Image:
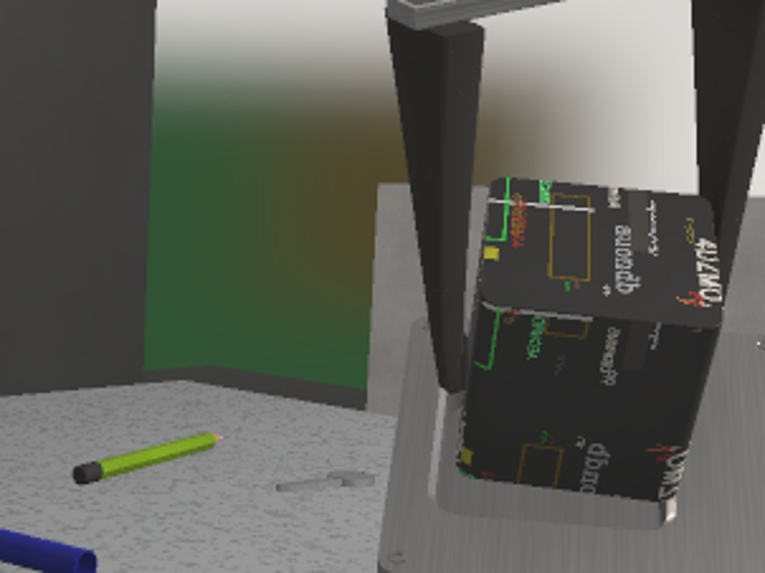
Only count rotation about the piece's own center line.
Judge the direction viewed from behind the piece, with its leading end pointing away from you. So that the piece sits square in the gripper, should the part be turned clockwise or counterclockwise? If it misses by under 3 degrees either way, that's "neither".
counterclockwise
